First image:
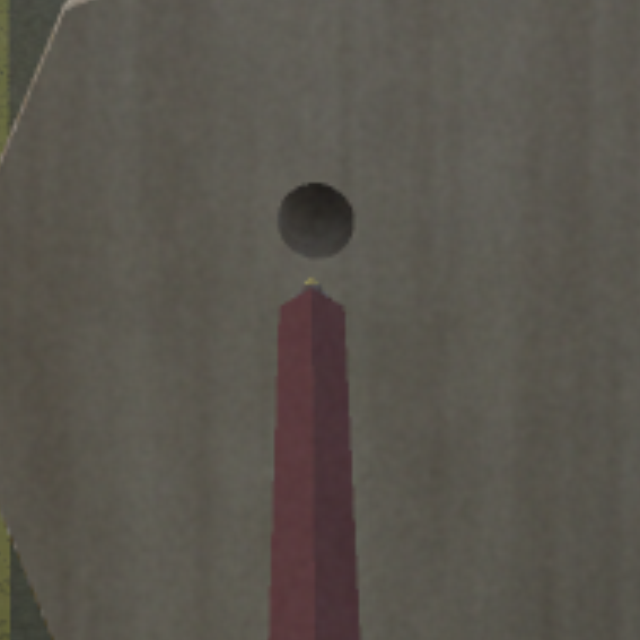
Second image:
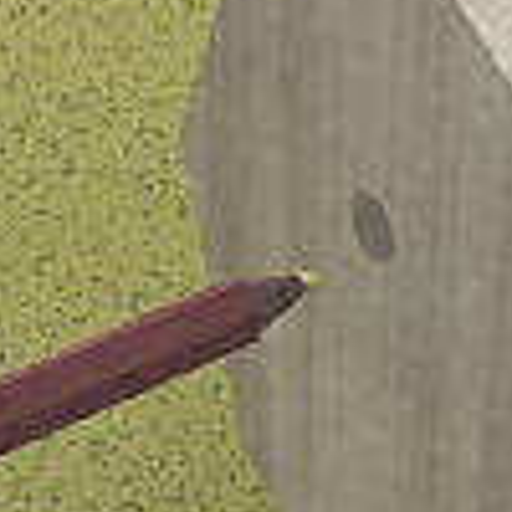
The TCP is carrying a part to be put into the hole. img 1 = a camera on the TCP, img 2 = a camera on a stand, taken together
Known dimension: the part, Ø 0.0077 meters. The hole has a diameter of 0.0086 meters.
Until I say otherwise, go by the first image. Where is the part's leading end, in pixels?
(311, 282)
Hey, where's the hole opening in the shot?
(315, 221)
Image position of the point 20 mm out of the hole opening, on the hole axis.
(297, 299)
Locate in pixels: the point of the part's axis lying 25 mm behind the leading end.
(312, 396)
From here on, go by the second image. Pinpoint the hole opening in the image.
(372, 227)
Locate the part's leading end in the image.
(318, 276)
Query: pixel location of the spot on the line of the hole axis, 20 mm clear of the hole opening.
(210, 284)
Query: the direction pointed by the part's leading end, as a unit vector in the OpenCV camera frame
[0.81, -0.34, 0.48]
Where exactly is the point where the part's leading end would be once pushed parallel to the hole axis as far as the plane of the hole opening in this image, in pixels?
(371, 257)
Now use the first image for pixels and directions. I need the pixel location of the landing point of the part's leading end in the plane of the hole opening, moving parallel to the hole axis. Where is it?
(317, 256)
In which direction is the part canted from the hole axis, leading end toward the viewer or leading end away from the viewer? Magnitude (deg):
1.3° away
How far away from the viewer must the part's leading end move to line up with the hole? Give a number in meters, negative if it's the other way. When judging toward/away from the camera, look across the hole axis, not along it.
-0.004
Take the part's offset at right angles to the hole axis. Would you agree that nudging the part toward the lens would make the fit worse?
No
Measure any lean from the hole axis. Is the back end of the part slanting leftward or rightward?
It slants rightward.
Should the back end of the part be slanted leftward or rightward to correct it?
It should be slanted leftward.
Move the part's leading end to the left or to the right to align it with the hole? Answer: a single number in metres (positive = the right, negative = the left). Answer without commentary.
-0.001
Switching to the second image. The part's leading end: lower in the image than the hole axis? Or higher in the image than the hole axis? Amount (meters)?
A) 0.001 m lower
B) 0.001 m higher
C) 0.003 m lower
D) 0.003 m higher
C
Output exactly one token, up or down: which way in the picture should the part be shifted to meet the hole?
up
